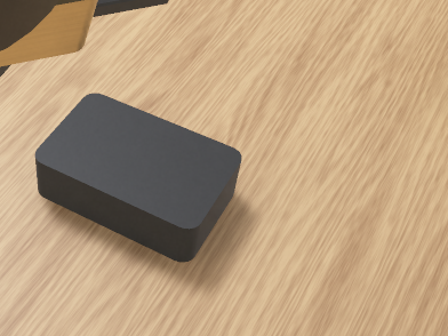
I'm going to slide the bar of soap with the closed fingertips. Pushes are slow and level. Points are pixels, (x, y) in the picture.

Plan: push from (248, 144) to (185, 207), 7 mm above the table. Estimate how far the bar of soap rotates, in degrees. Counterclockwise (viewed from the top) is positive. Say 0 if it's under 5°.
-39
